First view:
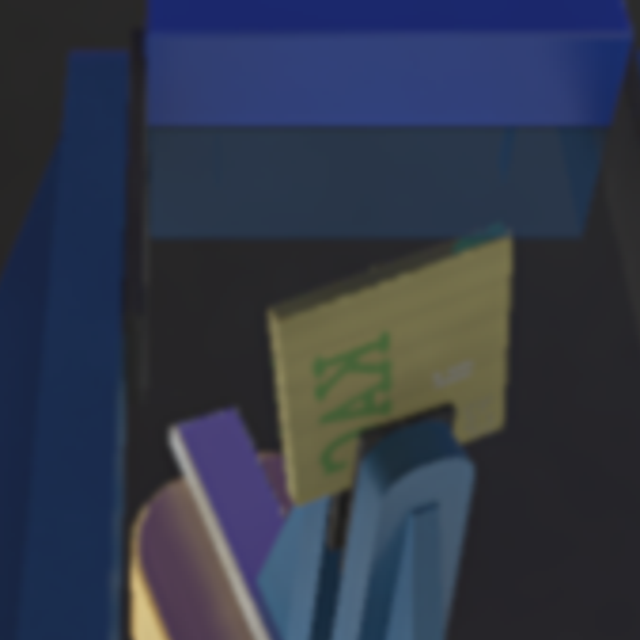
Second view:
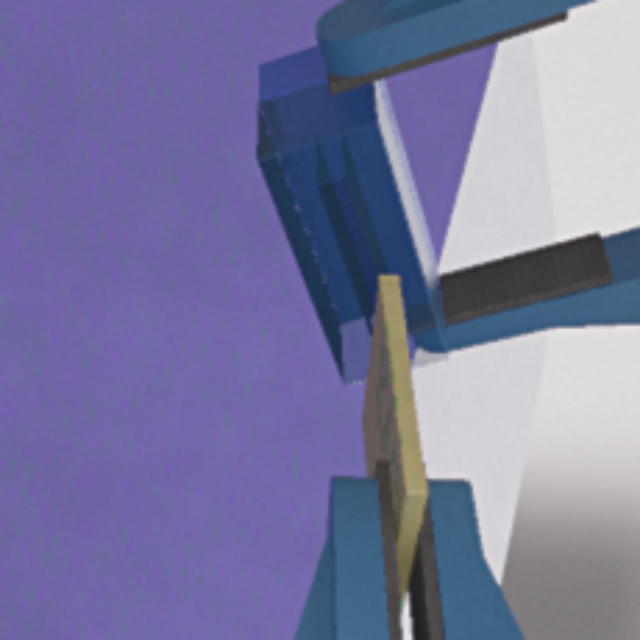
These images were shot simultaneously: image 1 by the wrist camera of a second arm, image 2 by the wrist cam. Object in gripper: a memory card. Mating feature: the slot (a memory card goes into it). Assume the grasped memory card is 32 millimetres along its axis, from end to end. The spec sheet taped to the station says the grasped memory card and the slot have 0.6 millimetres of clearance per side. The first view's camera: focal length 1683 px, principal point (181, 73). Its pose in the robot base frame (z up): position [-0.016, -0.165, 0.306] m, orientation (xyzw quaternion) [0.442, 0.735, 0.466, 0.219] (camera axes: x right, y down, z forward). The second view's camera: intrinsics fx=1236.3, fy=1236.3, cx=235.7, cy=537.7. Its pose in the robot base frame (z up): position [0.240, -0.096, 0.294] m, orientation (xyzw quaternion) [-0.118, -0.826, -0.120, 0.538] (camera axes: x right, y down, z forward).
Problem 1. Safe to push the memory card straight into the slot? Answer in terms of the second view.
Not yet. Tilt the memory card's back end 6 degrees to the near side, pivoting on its leading end. Turn it 20 degrees counterclockwise, as seen from its back end. Move the memory card 2 mm left and 4 mm to the near side. Then guide it straight in.
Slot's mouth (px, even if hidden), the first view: (358, 175)
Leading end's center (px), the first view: (391, 270)
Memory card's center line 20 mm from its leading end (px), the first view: (394, 394)
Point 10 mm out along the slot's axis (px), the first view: (350, 247)
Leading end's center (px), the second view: (378, 351)
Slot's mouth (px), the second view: (359, 267)
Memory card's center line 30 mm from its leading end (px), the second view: (401, 550)
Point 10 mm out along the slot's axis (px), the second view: (363, 316)
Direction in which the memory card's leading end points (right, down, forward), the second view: [-0.01, -0.80, 0.61]
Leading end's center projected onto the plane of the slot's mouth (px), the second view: (373, 290)
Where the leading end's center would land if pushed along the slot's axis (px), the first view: (404, 181)
